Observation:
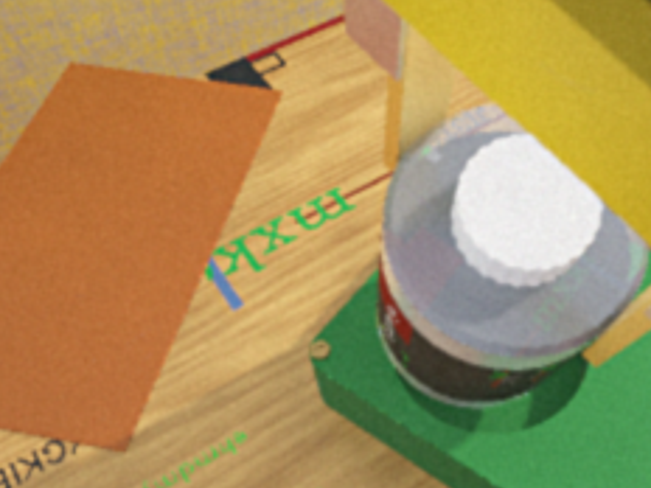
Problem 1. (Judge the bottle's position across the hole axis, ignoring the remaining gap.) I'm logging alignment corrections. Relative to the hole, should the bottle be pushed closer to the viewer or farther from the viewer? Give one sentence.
It should be pushed closer to the viewer.
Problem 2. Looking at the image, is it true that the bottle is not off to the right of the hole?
Yes
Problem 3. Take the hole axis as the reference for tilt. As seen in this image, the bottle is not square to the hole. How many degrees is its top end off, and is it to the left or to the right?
7 degrees, to the right
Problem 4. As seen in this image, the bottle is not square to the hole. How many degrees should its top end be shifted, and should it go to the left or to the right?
7 degrees, to the left
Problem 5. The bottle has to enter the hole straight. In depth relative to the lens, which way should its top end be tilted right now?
Away from the lens
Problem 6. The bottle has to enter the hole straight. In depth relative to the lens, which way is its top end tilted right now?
Toward the lens
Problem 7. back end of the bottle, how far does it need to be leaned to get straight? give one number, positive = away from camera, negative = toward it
+17°
